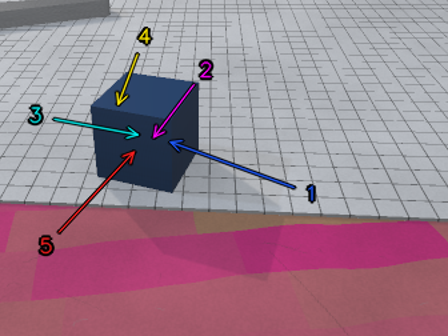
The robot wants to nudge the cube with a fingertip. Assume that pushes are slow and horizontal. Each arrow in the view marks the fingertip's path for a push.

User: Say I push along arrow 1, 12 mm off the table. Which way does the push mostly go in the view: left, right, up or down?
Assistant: left

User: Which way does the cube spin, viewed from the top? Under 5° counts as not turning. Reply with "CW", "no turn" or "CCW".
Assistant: no turn
